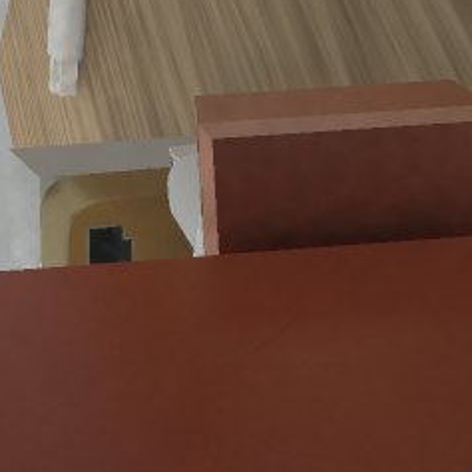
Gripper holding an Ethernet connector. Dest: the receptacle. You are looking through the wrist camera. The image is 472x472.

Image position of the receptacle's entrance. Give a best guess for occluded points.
[106, 254]

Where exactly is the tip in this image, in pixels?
[185, 170]

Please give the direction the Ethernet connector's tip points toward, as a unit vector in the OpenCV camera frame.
[-0.25, -0.21, 0.95]

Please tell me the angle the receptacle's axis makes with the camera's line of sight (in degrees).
27

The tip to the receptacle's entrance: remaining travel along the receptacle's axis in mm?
2 mm

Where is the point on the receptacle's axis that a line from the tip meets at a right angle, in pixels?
[108, 257]

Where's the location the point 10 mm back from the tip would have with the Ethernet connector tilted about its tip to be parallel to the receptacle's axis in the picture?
[204, 181]

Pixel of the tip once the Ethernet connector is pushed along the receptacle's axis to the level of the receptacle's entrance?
[182, 168]

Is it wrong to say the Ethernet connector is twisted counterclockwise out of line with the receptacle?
No

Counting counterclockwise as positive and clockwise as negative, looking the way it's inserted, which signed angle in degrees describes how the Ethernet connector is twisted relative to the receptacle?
6°

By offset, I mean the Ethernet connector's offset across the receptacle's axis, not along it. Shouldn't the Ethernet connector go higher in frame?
No

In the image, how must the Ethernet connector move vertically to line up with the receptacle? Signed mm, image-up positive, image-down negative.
-17 mm

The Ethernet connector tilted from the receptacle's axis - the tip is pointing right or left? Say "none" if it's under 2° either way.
Right

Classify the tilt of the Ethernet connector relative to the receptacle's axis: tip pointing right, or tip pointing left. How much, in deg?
12° right

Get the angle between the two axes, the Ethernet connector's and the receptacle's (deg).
12
